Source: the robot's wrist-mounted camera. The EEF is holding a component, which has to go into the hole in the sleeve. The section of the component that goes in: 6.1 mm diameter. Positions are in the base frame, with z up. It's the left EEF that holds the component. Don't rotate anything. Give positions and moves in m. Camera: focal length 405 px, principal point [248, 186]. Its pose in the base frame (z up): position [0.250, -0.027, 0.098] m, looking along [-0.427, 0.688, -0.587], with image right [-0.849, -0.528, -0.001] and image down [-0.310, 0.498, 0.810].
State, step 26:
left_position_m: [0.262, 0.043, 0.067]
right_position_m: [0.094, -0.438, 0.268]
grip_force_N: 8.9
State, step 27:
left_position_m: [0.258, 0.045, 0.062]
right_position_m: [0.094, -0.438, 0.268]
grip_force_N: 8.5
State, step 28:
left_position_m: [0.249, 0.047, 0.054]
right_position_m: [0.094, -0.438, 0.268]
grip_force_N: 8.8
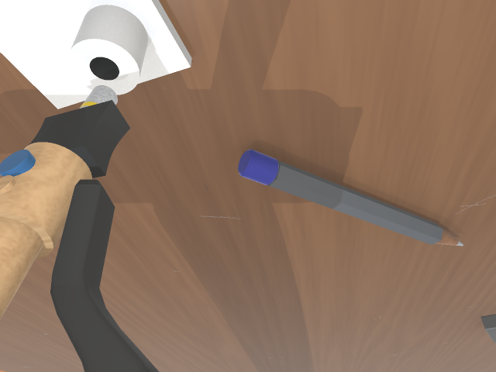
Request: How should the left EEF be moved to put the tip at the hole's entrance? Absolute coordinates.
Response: [0.251, 0.045, 0.048]

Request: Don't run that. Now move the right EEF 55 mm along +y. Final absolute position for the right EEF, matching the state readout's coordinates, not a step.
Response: [0.094, -0.383, 0.268]

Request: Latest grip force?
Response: 8.8 N
